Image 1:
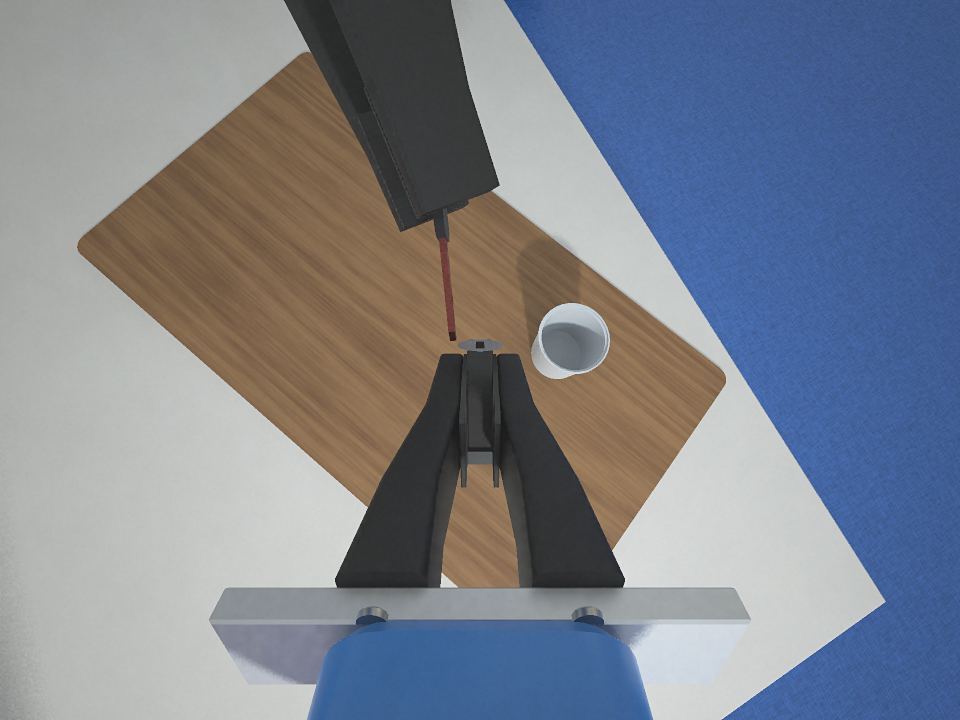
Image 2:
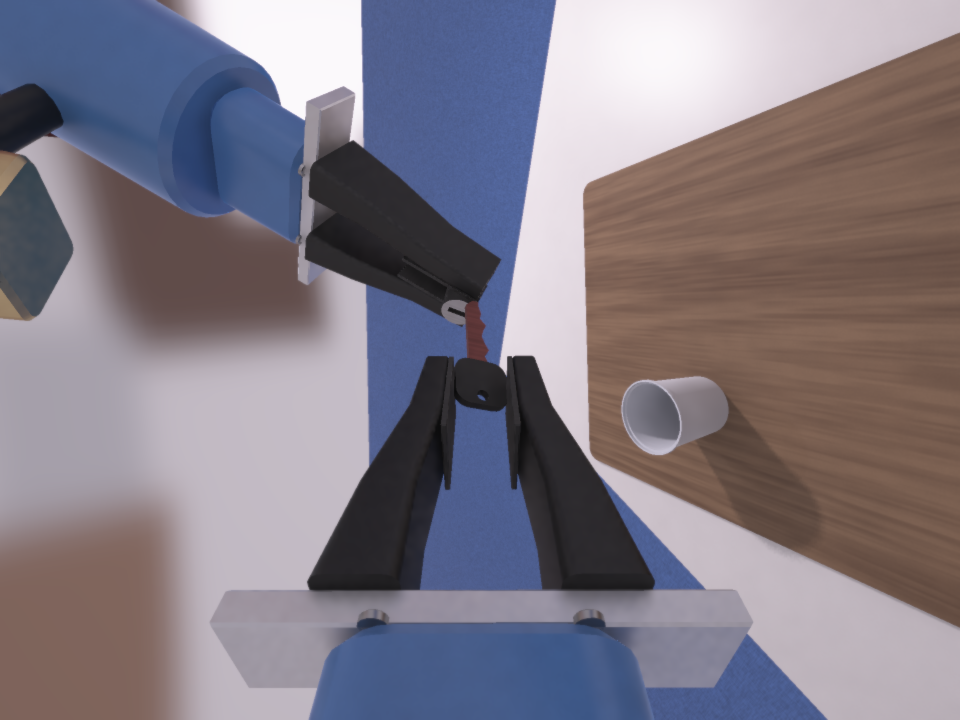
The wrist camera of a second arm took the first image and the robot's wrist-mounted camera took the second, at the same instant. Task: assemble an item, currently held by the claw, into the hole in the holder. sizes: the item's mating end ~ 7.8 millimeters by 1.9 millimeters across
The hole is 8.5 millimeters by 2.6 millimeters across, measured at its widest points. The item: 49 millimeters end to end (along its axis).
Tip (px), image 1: (453, 340)
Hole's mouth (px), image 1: (479, 345)
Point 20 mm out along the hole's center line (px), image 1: (479, 278)
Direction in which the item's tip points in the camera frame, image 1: [0.09, 0.99, 0.12]
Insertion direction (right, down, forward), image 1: [0.00, 0.96, 0.29]
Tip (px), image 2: (474, 303)
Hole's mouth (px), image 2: (458, 312)
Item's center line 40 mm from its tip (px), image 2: (480, 384)
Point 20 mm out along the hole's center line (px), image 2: (449, 349)
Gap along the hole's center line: 0.000 m
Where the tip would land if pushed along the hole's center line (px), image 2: (474, 302)
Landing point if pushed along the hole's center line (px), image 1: (453, 341)
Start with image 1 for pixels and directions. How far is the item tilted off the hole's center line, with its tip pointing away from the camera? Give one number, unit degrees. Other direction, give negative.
-10
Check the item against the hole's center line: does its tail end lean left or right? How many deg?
Left, 5°
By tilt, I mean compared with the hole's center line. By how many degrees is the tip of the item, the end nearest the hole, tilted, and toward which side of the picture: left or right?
5° to the right
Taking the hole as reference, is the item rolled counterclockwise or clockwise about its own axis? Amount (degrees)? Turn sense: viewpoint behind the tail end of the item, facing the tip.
0°
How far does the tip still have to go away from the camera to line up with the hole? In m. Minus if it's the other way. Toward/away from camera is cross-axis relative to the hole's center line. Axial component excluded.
-0.004
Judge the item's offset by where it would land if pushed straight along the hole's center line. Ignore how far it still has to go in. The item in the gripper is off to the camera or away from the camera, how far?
Away from the camera, 4 mm.
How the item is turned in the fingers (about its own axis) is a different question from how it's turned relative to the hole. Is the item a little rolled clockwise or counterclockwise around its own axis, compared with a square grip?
Clockwise
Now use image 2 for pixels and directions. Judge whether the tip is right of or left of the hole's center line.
Right
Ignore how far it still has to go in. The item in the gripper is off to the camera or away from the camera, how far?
To the camera, 7 mm.
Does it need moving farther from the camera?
Yes.
